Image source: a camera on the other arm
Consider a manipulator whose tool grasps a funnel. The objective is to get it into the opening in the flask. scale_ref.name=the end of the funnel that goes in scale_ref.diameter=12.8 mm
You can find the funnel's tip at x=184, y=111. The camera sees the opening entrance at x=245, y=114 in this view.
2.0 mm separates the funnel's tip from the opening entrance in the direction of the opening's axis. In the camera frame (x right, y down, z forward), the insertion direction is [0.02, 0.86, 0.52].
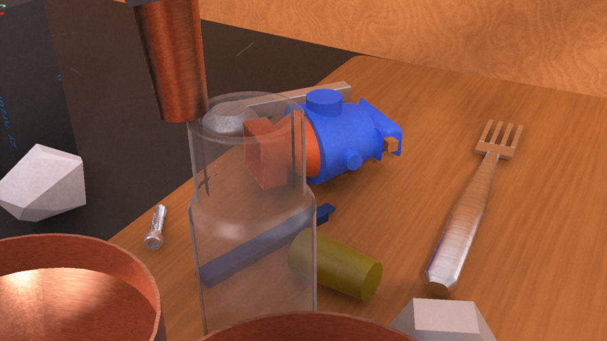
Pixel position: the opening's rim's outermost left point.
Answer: x=197, y=118
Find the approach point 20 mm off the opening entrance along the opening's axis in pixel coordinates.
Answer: x=239, y=22
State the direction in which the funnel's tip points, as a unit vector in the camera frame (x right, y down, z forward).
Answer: [0.06, 0.87, 0.50]
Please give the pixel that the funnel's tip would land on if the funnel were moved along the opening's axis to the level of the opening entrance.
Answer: x=185, y=120
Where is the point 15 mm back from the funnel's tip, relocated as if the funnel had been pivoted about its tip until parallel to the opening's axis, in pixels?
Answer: x=175, y=42
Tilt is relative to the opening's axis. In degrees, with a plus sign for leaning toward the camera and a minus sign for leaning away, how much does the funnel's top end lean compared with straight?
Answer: -1.6°
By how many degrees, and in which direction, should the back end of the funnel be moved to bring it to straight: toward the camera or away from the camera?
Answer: 1.6°, toward the camera
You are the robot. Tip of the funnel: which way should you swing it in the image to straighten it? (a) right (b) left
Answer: b
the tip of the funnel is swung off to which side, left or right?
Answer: right
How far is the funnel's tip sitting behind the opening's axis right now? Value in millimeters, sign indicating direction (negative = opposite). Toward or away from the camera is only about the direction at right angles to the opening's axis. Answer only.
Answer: 0
